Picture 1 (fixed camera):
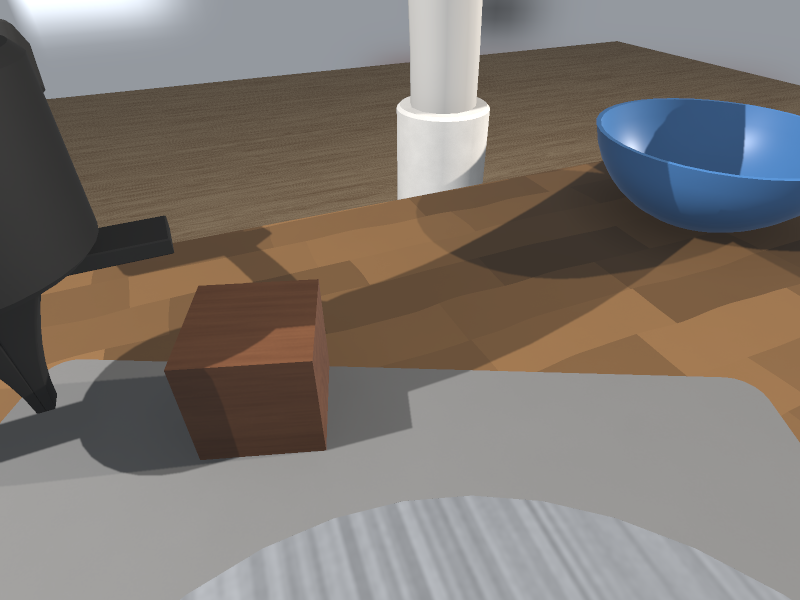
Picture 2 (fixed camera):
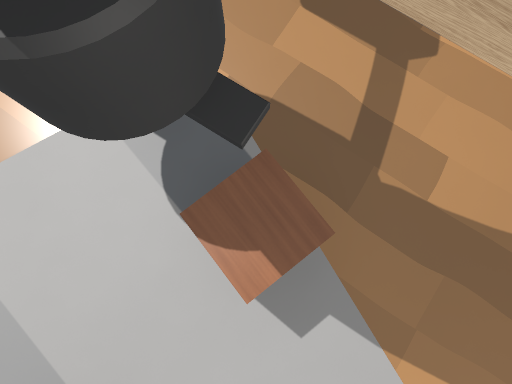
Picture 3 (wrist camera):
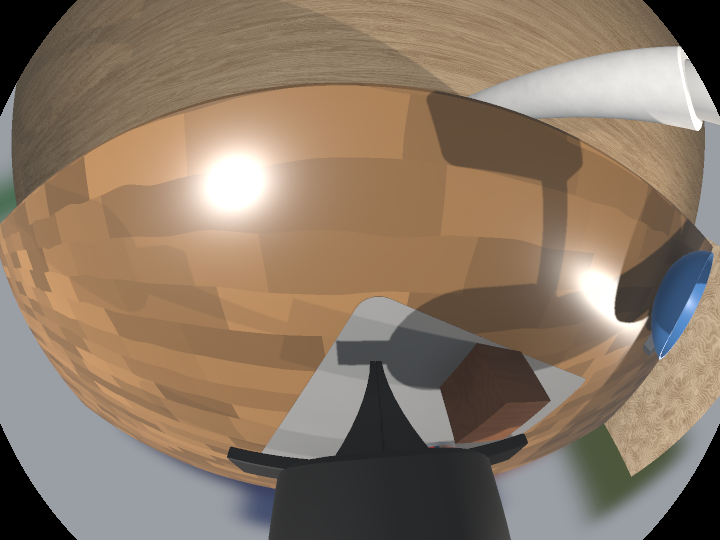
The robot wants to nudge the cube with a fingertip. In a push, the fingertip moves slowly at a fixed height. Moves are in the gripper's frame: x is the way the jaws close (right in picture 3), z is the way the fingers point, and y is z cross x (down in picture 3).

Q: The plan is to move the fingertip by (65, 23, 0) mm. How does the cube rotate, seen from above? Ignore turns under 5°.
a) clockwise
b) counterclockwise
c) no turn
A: c

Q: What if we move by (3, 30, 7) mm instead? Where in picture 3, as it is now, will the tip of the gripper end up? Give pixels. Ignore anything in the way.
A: (377, 385)
